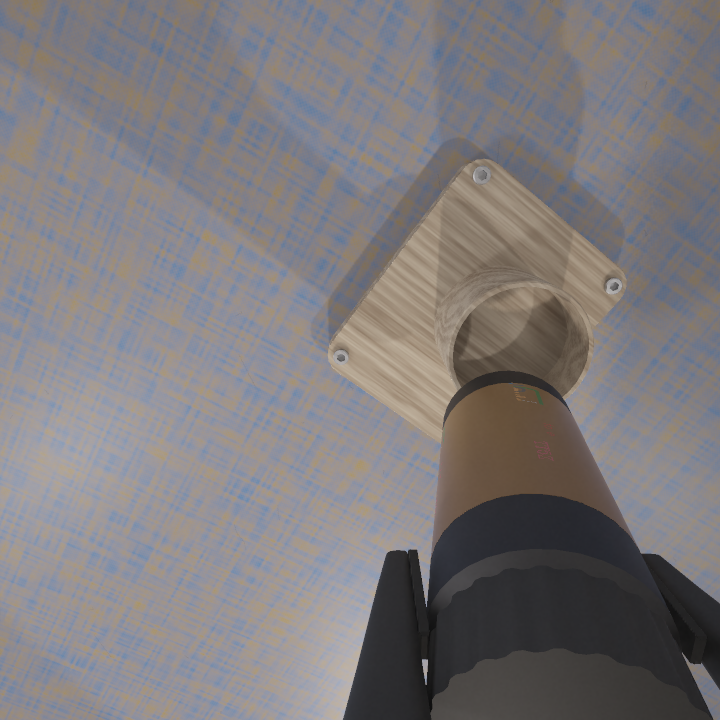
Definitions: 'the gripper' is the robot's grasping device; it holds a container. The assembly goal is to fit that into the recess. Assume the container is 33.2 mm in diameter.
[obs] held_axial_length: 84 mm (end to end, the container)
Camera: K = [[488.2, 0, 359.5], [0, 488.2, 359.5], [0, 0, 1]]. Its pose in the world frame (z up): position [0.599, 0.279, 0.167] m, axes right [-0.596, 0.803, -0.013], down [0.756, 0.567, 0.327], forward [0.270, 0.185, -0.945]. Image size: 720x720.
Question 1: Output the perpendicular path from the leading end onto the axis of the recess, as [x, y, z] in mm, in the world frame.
[-17.1, -6.5, 0.0]
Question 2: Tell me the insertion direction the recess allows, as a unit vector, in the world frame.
[0.00, 0.00, -1.00]
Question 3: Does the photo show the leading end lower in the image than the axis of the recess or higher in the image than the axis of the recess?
lower
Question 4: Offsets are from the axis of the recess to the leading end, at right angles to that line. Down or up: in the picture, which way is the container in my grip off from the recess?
down
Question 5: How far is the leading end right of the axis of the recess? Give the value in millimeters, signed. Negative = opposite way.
-5.0
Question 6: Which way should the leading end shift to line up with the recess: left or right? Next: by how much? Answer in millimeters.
5.0 mm right
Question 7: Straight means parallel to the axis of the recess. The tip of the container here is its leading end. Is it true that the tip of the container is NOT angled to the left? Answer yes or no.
yes
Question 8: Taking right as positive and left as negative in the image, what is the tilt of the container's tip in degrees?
10.6°
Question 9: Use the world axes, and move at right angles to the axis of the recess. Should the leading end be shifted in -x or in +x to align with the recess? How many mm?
17.1 mm -x
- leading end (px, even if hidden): [505, 426]
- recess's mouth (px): [520, 353]
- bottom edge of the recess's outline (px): [513, 414]
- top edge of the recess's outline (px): [528, 286]
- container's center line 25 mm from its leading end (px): [514, 475]
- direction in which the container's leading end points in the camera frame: [0.20, -0.31, 0.93]
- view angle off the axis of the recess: 25.1 deg
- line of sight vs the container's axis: 26.0 deg
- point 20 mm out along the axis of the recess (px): [545, 380]
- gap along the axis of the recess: 9.3 mm
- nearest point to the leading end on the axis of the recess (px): [531, 365]
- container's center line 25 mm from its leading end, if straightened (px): [535, 477]
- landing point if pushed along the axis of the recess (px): [496, 411]
